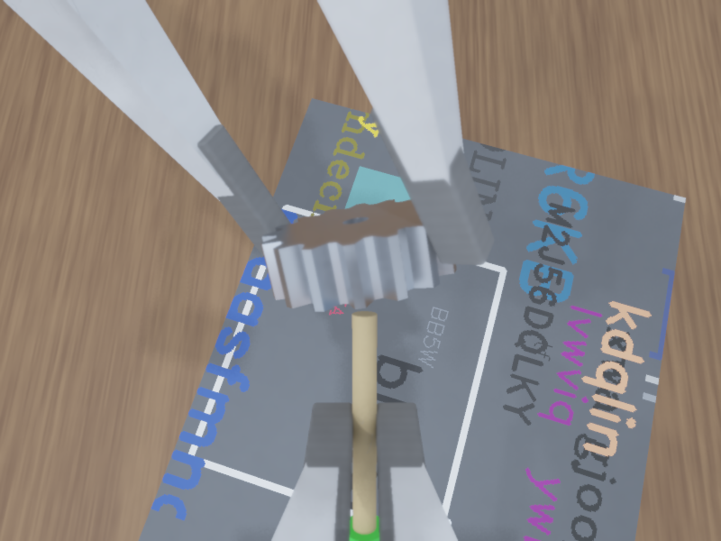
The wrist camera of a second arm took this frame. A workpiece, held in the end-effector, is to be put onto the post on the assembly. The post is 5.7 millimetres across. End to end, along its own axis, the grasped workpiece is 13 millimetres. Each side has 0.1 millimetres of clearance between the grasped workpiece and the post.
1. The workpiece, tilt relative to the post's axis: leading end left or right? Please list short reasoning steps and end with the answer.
Leading end at (365,273)
10 mm back along its center line: (357,232)
If it were straight, that would be at (365,230)
The difference has a component of 7.4 px left
At about 4.35 px/mm, that's 7.4 / 4.35 = 1.7 mm
Its tail end leans asin(1.7 / 10) = 10° that way, so its leading end points right
Answer: Right
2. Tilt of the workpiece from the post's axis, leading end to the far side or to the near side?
Far side
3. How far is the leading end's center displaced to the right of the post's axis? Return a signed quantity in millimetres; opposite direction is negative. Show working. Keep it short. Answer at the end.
Leading end at (365,273), post at (364,313)
Gap along the axis ≈ 8.8 mm
Pushed straight on, it lands at (365,310)
Its miss has a component of 0.6 px right
Scale that way ≈ 4.28 px/mm
Offset = 0.6 / 4.28 = 0.1 mm
Answer: 0.1
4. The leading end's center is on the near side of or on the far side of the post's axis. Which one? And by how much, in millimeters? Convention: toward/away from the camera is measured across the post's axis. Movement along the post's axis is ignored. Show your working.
Leading end at (365,273), post at (364,313)
Gap along the axis ≈ 8.8 mm
Pushed straight on, it lands at (365,310)
Its miss has a component of 3.4 px to the far side
Scale that way ≈ 0.96 px/mm
Offset = 3.4 / 0.96 = 3.5 mm
Answer: Far side, 3.5 mm
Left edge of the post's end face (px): (352,313)
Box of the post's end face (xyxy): [352, 311, 376, 316]
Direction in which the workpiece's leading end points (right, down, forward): [0.17, 0.94, 0.30]
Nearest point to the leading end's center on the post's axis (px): (364,275)
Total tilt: 13°
